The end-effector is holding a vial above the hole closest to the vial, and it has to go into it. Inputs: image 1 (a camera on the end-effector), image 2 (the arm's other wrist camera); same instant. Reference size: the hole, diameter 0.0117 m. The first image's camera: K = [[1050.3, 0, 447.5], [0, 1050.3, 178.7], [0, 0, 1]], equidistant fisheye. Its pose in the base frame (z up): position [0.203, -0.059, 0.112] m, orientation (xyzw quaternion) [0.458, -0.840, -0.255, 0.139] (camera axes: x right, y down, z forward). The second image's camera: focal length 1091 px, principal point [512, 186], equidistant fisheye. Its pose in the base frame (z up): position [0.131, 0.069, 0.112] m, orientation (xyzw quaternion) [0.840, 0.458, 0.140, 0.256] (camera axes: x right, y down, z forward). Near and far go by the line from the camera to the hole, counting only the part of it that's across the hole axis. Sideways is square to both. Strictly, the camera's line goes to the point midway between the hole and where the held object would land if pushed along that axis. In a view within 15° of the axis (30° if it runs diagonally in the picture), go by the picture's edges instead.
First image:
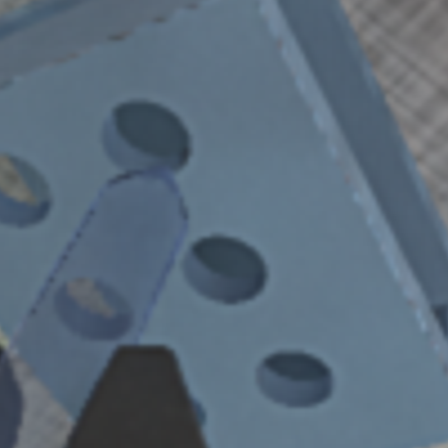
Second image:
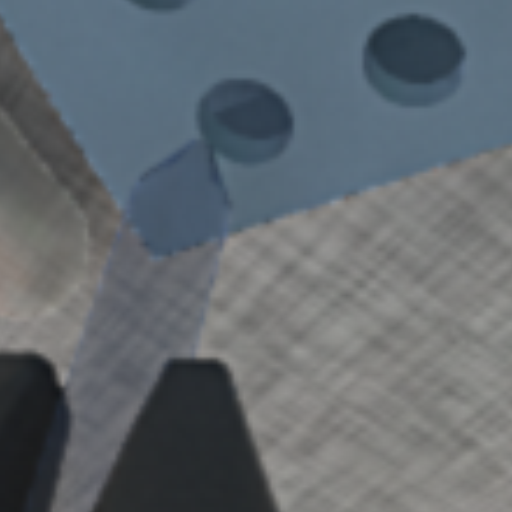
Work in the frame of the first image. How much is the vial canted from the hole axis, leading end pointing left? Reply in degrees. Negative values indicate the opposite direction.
-4
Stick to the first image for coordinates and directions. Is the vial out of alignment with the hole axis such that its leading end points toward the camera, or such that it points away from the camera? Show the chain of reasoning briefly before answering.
If it were straight, the vial would be seen about 37° from end-on
It's seen about 32° from end-on
Its back end leans 37 - 32 = 5° toward the camera, so its leading end points away from the camera
Answer: away
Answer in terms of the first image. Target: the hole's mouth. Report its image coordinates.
[145, 141]
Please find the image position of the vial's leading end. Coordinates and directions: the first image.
[162, 175]
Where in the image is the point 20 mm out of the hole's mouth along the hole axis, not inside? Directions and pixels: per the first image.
[103, 238]
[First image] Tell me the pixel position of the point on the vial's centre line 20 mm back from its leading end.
[115, 265]
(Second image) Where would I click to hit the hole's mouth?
[244, 122]
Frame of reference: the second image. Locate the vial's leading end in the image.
[200, 148]
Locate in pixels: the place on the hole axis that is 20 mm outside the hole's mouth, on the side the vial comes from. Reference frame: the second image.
[205, 222]
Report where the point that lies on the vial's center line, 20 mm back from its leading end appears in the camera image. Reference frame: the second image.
[160, 273]
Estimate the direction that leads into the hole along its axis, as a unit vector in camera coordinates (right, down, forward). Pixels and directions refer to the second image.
[0.00, -0.56, 0.83]
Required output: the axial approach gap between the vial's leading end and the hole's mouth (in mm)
6.7
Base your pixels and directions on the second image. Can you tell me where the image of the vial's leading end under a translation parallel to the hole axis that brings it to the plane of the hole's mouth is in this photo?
[213, 118]
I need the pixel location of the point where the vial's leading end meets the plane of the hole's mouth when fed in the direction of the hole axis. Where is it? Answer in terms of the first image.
[174, 145]
